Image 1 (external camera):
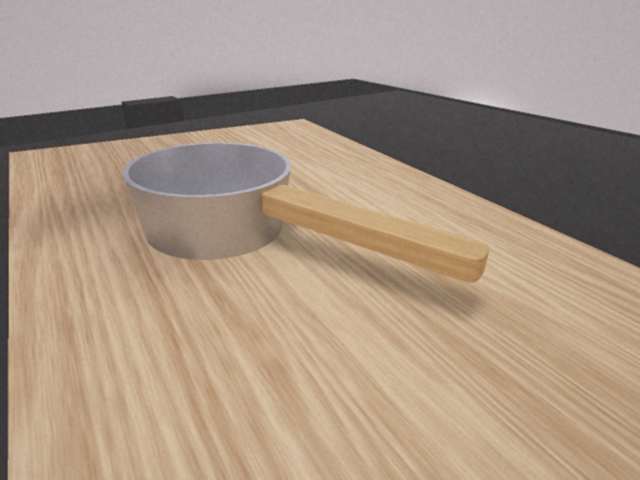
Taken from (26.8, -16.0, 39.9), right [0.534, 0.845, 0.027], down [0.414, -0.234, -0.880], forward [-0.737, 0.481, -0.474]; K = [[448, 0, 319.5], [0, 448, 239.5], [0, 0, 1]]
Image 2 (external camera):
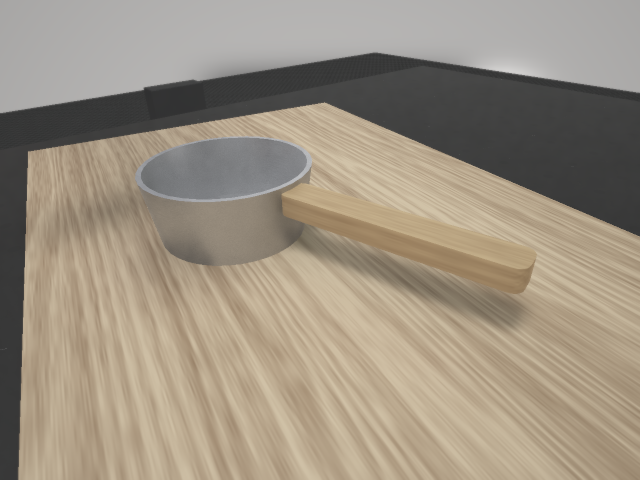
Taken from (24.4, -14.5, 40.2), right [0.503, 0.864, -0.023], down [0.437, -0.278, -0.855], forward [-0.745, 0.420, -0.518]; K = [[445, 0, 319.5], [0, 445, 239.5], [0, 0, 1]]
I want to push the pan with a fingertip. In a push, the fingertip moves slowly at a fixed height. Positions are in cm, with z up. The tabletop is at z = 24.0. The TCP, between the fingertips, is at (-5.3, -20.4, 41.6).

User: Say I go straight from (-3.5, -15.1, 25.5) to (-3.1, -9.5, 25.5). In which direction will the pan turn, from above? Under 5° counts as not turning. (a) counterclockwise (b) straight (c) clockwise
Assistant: b

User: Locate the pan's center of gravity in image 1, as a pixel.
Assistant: (225, 207)
